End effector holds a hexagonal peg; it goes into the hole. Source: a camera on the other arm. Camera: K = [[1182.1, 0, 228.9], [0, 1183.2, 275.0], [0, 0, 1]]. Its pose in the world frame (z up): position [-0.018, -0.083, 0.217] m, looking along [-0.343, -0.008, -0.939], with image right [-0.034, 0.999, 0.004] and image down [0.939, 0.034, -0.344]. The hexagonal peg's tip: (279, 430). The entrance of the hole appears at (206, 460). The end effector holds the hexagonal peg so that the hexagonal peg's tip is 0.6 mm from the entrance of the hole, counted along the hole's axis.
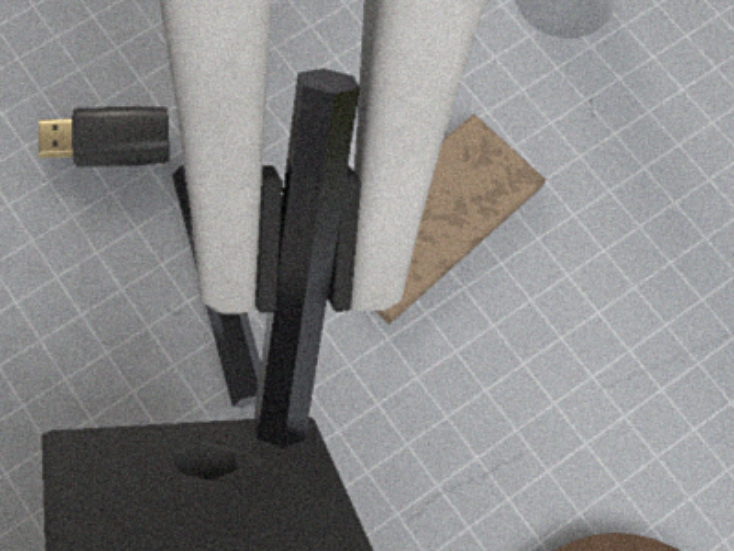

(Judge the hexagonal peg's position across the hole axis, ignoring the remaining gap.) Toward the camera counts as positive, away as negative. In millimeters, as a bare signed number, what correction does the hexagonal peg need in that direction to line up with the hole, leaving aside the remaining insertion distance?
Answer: 7
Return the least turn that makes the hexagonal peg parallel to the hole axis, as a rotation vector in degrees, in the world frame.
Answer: [3, -8, 3]
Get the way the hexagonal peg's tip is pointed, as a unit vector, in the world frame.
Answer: [0.63, -0.07, -0.77]
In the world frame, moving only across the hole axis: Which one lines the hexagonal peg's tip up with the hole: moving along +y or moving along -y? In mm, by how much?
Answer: 9 mm -y
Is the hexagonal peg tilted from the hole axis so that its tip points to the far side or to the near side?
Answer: far side
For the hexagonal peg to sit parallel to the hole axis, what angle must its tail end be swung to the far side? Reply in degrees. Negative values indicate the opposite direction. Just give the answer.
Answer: 8
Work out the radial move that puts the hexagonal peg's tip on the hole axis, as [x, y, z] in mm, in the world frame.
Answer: [4.7, -9.2, 5.0]
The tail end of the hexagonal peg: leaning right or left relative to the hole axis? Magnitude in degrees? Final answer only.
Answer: 4° right
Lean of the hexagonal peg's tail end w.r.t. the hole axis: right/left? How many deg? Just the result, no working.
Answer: 4° right
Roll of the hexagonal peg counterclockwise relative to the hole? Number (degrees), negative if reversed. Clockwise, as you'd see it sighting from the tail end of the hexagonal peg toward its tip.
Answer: -3
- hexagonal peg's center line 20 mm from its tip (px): (297, 300)
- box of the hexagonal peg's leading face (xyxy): [253, 413, 304, 447]
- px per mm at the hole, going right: 8.0
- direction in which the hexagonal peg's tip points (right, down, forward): [-0.09, 0.86, 0.51]
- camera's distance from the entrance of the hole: 15.0 cm
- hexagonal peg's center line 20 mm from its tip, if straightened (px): (286, 289)
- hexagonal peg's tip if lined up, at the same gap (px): (206, 455)
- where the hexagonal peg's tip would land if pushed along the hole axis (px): (279, 434)
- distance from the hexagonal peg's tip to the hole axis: 12 mm
